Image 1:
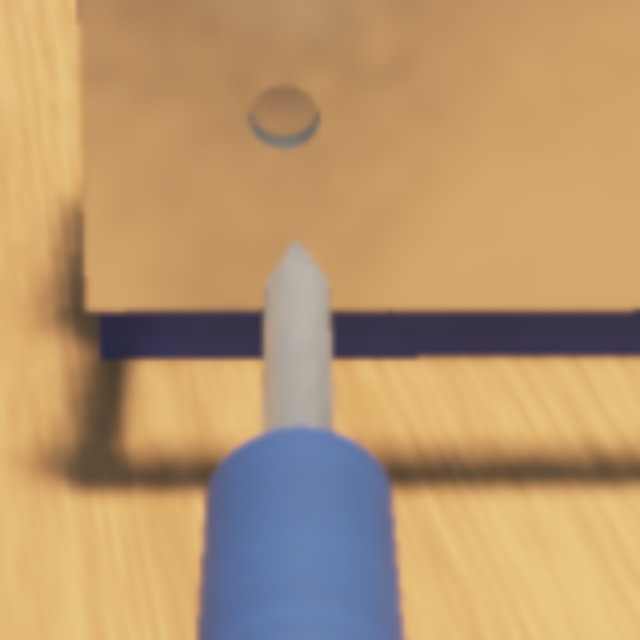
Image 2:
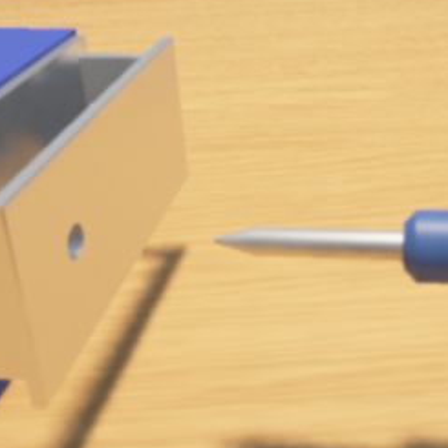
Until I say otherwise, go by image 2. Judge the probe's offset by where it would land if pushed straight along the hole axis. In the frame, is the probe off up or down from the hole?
up

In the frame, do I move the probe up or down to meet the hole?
down
